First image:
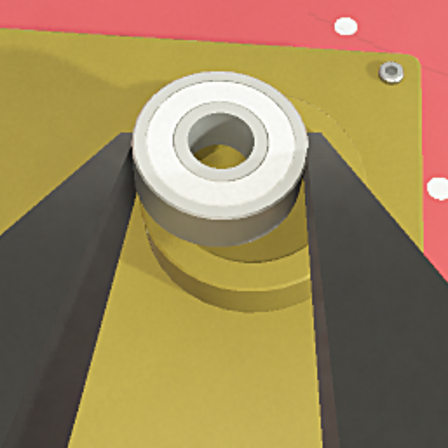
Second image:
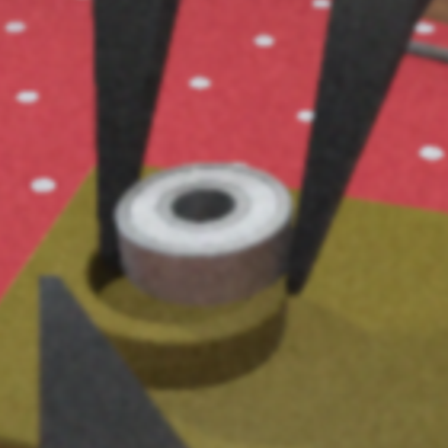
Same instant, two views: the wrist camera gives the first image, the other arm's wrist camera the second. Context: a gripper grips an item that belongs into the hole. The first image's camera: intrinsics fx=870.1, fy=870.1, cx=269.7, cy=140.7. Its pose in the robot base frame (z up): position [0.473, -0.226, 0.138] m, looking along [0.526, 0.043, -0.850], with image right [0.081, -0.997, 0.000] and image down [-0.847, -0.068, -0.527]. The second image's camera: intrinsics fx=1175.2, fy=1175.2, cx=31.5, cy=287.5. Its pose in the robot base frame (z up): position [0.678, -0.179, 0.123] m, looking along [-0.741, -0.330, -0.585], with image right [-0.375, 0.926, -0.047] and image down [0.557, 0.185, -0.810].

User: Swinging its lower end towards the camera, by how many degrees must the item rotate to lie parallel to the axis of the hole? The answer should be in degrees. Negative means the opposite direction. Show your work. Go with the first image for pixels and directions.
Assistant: Lower end at [218, 171]
10 mm back along its center line: [221, 134]
If it were straight, that would be at [214, 135]
The difference has a component of 0.7 px farther from the camera
At about 6.05 px/mm, that's 0.7 / 6.05 = 0.1 mm
Its tail end leans asin(0.1 / 10) = 1° that way, so its lower end points closer to the camera
So: -1
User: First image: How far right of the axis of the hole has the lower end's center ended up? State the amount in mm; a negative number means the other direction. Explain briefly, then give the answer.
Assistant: Lower end at [218, 171], hole at [253, 183]
Gap along the axis ≈ 3.7 mm
Pushed straight in, it lands at [219, 183]
Its miss has a component of 33.5 px left
Scale that way ≈ 6.54 px/mm
Offset = 33.5 / 6.54 = 5.1 mm
So: -5.1
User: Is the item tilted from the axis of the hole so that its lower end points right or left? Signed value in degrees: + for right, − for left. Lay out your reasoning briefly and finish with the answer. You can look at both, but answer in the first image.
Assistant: Lower end at [218, 171]
10 mm back along its center line: [221, 134]
If it were straight, that would be at [214, 135]
The difference has a component of 6.8 px right
At about 7.17 px/mm, that's 6.8 / 7.17 = 0.9 mm
Its tail end leans asin(0.9 / 10) = 5° that way, so its lower end points left
So: -5
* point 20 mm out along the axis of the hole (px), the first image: [250, 110]
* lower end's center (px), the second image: [206, 254]
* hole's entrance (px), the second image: [171, 270]
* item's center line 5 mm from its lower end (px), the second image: [204, 226]
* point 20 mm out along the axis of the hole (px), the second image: [174, 154]
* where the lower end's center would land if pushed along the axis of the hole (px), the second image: [205, 275]
